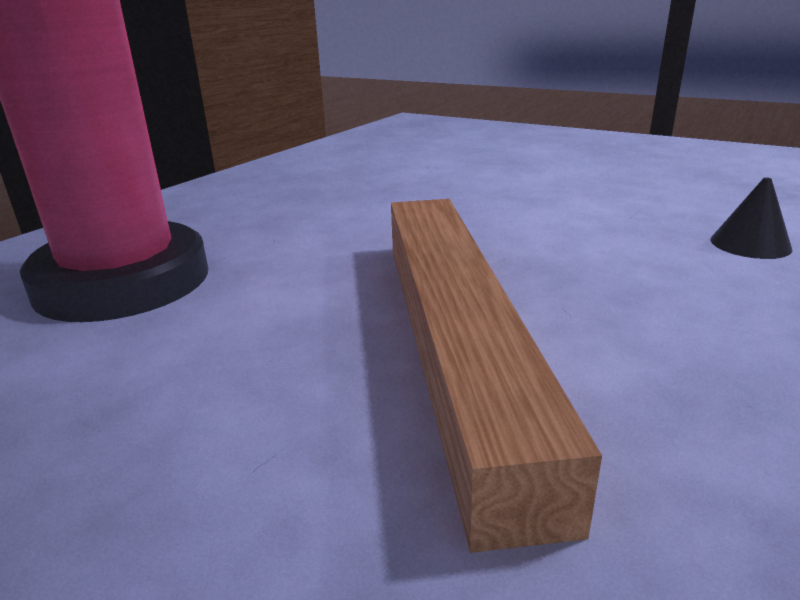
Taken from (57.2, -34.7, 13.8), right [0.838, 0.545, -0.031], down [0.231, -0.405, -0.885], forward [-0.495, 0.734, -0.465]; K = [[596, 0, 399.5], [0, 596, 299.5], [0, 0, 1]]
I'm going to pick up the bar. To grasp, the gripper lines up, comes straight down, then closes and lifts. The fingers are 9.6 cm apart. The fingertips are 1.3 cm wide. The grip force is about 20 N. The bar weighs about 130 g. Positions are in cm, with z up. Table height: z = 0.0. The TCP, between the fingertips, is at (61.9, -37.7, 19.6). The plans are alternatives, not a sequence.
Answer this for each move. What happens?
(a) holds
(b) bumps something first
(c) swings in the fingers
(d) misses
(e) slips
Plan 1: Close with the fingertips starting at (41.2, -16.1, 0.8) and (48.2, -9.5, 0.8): a
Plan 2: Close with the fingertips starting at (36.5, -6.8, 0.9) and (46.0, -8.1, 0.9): e
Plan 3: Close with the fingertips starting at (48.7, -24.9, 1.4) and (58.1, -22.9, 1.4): e
